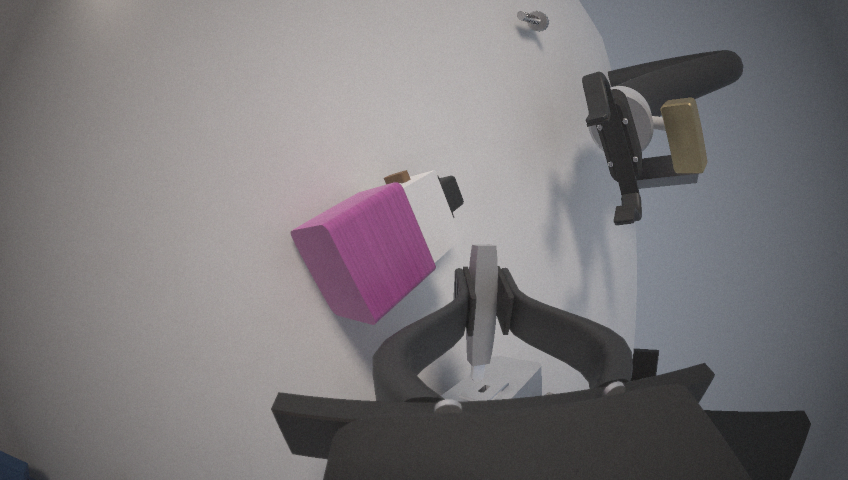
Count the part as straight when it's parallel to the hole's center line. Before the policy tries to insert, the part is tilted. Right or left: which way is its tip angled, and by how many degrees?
Left, 10 degrees

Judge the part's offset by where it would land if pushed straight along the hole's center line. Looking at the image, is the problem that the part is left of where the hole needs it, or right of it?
It's left of it.

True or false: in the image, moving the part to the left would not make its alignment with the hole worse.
False

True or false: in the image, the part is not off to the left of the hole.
False

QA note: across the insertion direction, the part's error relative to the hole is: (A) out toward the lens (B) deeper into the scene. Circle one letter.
A

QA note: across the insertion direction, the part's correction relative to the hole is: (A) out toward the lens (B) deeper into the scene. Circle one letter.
B

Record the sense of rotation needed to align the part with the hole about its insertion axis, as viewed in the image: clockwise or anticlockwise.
anticlockwise
